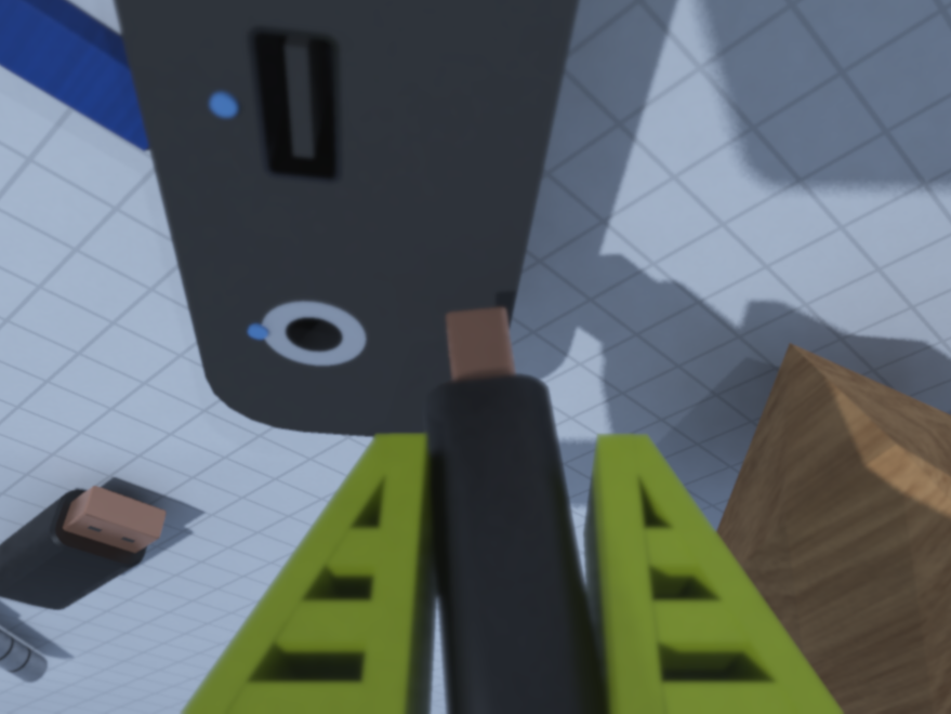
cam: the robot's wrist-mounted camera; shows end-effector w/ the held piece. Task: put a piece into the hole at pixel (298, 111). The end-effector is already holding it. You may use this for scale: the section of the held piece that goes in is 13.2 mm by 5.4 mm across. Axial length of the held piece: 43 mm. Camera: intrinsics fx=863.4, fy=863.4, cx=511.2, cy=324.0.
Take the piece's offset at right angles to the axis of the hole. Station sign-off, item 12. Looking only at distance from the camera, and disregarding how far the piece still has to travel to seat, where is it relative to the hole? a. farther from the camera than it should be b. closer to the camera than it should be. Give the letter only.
a
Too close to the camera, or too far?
Too far.
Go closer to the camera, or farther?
Closer.
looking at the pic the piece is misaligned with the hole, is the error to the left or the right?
to the right
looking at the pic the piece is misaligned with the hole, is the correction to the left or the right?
to the left
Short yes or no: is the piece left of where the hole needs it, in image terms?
No
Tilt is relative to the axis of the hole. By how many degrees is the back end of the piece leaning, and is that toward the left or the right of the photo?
7°, toward the right.
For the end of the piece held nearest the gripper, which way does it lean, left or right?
right
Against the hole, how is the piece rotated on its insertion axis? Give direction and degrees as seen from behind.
Anticlockwise 8°
